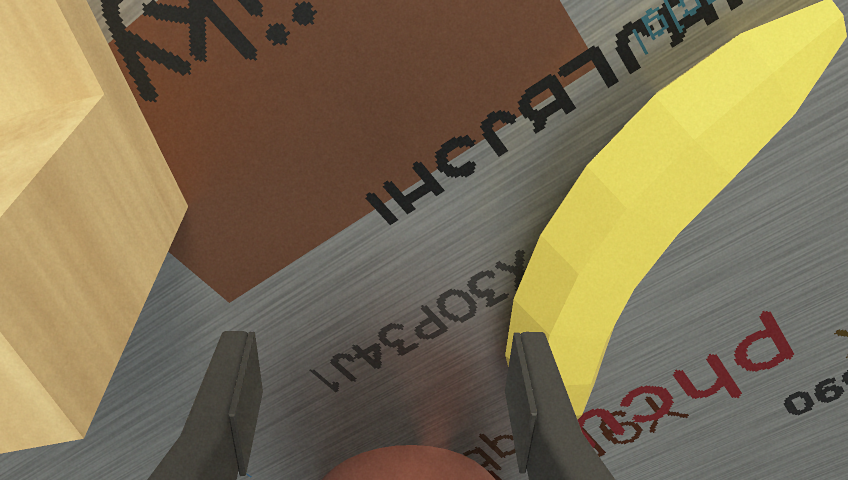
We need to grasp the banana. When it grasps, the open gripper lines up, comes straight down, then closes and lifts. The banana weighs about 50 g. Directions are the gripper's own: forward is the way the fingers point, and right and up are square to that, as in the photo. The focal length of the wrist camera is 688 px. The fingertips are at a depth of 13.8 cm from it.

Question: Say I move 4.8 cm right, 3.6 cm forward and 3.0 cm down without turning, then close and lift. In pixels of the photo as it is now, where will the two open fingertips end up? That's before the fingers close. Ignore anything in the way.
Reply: (472, 344) and (653, 345)

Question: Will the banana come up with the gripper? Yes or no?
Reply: Yes

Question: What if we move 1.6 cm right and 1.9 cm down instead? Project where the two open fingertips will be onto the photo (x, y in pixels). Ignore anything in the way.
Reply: (344, 426) and (572, 425)

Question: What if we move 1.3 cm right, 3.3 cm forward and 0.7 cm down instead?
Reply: (336, 284) and (538, 285)

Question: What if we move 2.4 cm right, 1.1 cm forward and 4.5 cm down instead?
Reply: (379, 457) and (574, 456)
